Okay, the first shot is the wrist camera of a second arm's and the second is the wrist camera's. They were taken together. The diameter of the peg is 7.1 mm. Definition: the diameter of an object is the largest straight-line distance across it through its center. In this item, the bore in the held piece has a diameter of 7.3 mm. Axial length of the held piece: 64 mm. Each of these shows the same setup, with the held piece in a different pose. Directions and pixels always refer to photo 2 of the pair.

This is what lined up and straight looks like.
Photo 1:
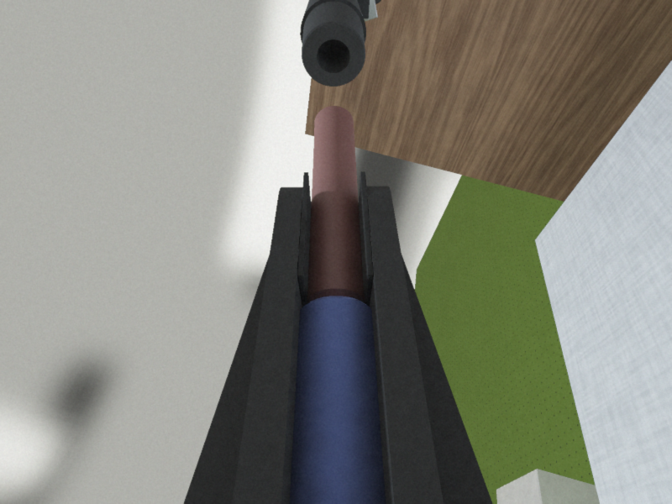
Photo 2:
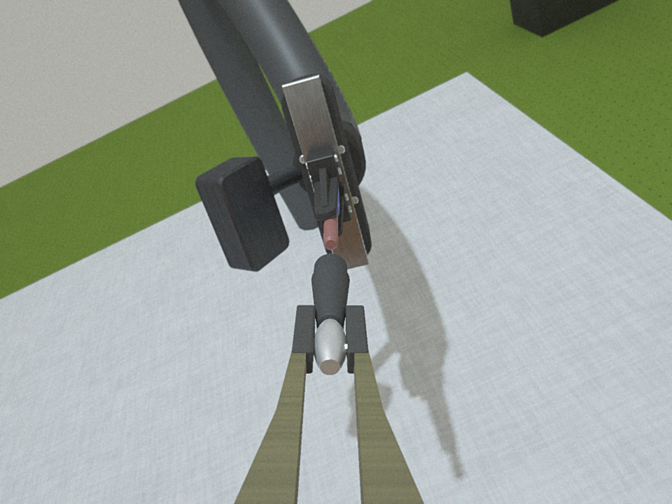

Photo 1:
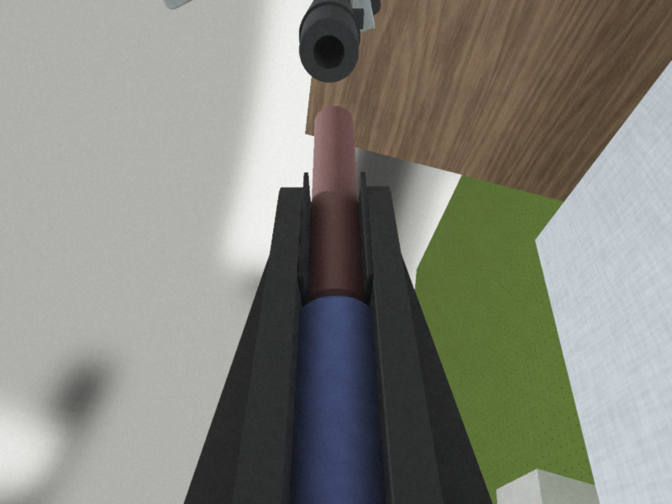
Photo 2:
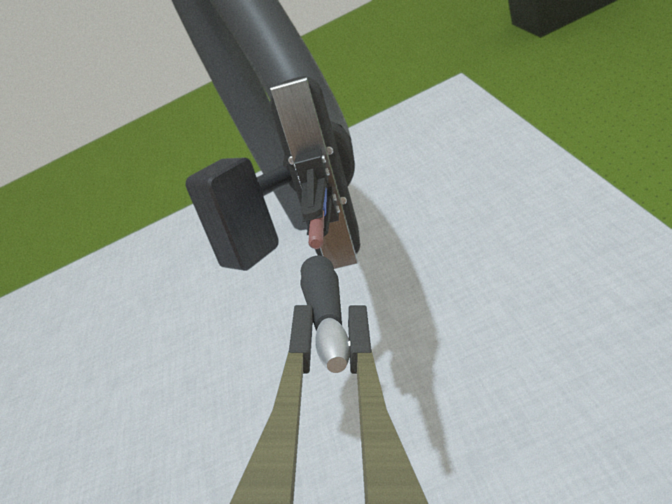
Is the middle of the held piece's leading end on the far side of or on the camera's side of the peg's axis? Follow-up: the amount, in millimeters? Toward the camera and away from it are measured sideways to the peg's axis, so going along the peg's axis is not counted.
Camera's side, 1.6 mm
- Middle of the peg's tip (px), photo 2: (315, 243)

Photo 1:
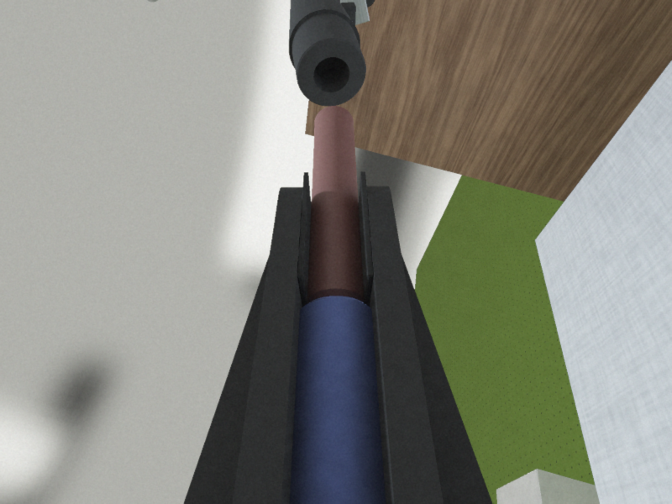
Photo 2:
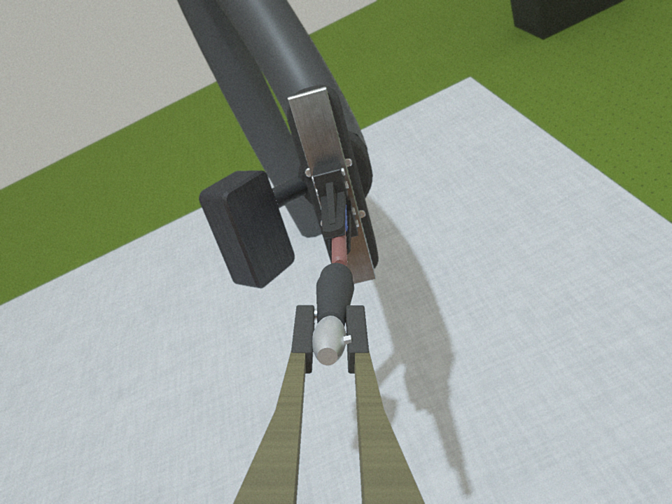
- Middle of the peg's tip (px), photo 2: (339, 264)

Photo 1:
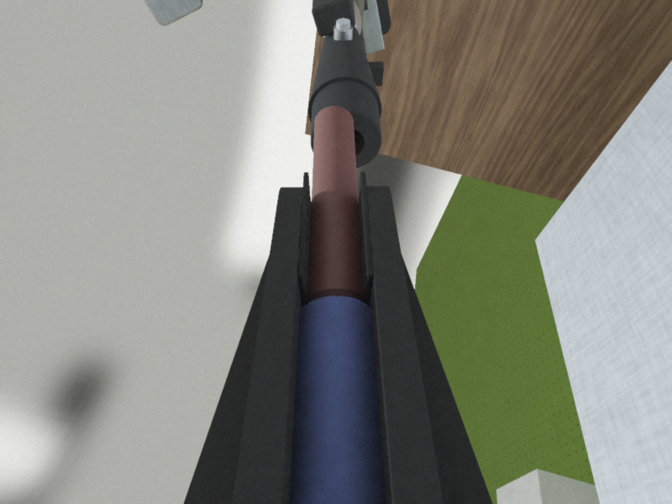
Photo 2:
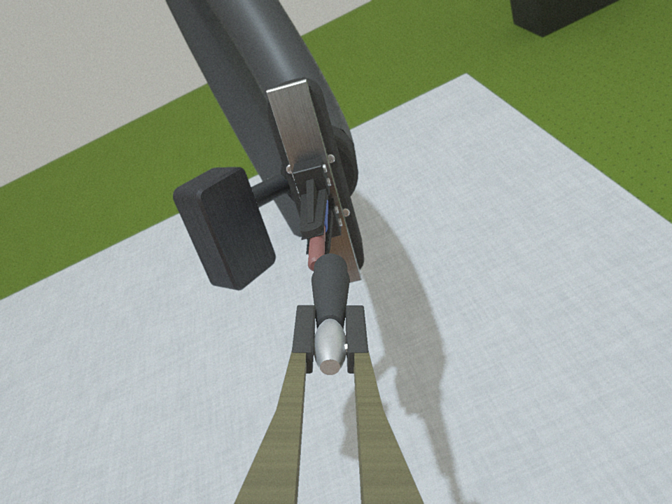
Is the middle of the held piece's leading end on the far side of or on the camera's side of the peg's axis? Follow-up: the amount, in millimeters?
Far side, 0.5 mm
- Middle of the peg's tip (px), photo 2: (315, 265)

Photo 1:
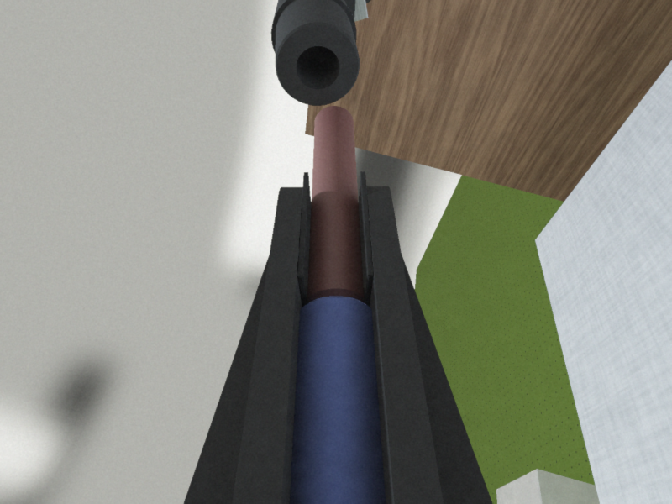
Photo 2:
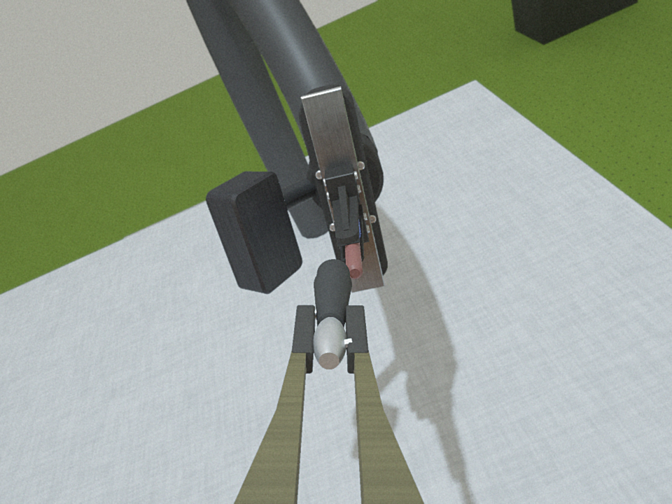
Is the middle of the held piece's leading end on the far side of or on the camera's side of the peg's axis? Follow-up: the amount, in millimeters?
Camera's side, 0.9 mm
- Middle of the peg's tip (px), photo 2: (354, 273)

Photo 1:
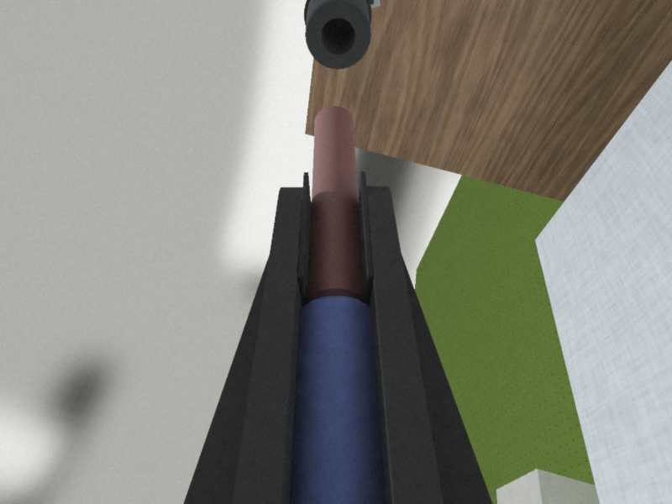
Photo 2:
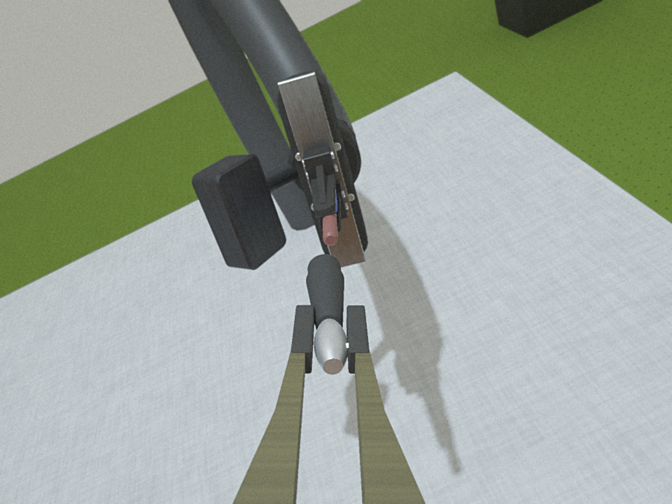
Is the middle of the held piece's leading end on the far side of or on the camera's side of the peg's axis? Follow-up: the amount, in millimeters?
Far side, 1.9 mm
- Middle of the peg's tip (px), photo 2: (330, 240)
